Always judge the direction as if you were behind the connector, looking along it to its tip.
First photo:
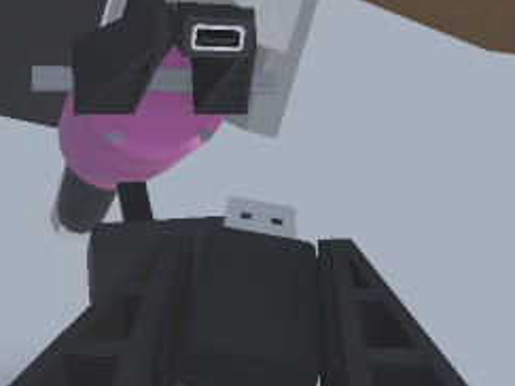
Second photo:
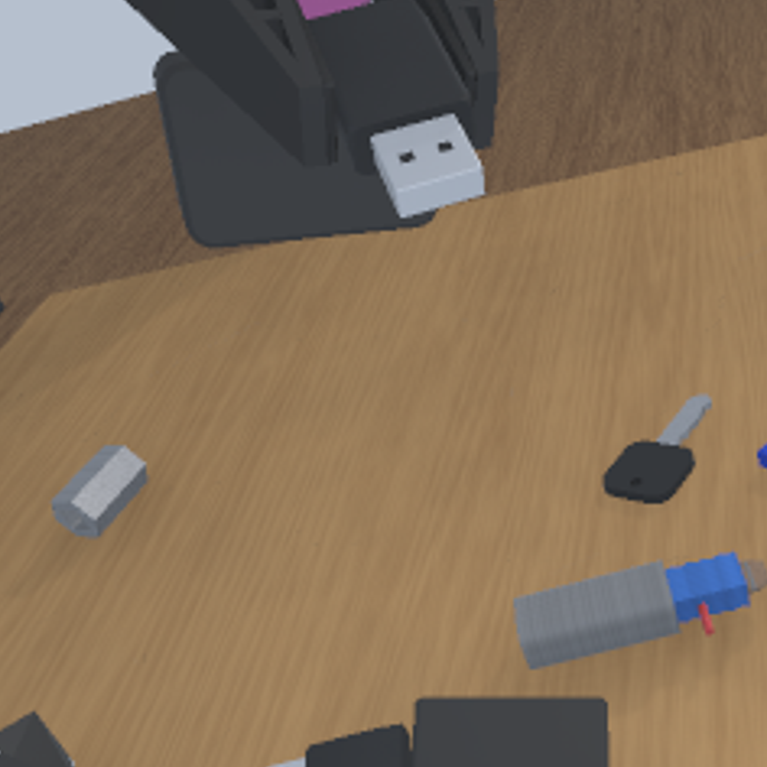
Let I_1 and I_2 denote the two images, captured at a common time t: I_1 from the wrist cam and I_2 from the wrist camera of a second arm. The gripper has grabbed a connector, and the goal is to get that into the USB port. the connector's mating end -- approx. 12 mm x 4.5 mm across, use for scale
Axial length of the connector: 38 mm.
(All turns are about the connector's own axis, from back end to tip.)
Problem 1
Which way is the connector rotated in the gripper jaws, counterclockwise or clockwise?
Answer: Clockwise

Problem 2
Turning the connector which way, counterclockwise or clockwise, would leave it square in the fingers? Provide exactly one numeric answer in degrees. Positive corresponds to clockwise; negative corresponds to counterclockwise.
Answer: -10.6
